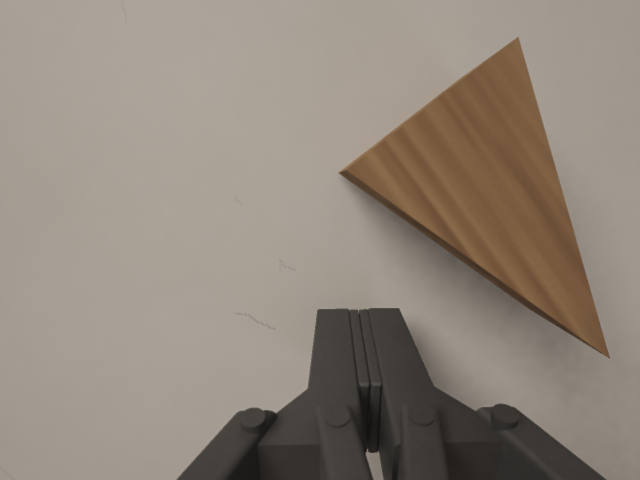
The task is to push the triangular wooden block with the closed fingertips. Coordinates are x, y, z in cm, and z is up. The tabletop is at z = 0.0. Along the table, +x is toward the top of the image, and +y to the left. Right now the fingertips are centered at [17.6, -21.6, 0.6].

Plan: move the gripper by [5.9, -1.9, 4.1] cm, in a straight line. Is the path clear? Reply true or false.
false

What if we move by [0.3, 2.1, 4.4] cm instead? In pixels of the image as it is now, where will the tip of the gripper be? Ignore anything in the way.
[261, 420]
